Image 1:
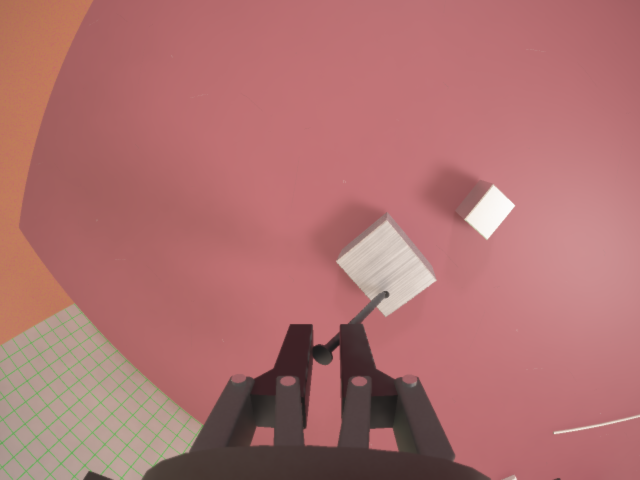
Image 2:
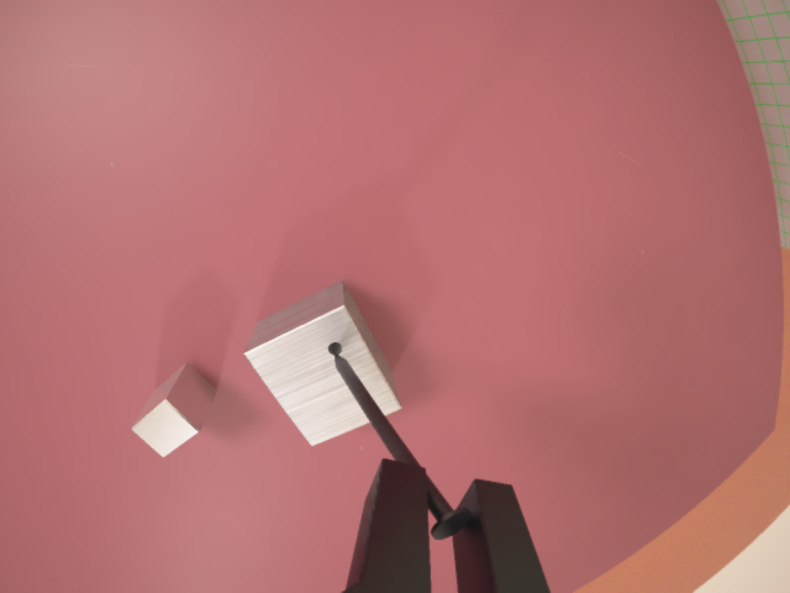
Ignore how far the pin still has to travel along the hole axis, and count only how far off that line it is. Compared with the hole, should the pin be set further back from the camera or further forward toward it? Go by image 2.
Further forward
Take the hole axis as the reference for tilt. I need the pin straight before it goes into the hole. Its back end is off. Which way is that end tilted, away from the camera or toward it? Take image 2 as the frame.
Away from the camera.
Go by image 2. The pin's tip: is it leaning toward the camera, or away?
toward
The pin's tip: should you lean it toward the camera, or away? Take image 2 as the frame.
away
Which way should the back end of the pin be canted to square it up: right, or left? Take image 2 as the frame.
It should be canted left.
